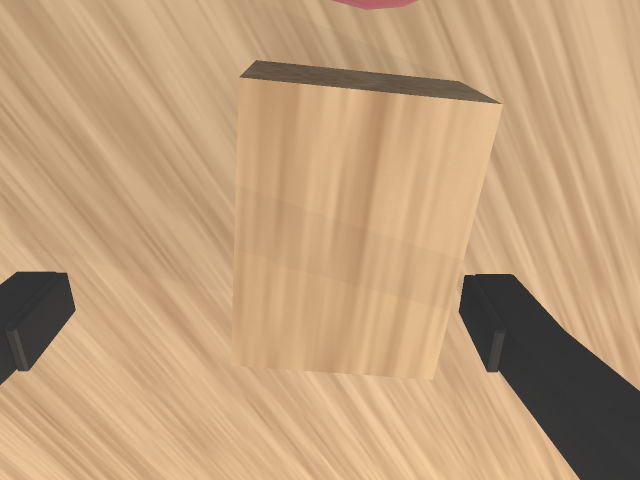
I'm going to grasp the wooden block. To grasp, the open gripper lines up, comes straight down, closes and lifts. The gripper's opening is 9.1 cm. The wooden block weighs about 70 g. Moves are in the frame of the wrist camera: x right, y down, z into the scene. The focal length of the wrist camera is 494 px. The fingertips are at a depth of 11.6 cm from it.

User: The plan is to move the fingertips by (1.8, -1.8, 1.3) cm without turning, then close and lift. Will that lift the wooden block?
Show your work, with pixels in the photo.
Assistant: Open fingertips: (167, 216) and (515, 218)
Their height above the table: 1.2 cm
Way in: clear.
The fingers overlap it by 2.0 cm from their tips.
Width at the pads: 5.2 cm
Once gripped, the pads press on it about 5° from head-on.
Weight: about 70 g
Center of mass: (345, 222), 0.1 cm horizontally from the middle of where it's gripped
The pads can hold that.
Answer: Yes.
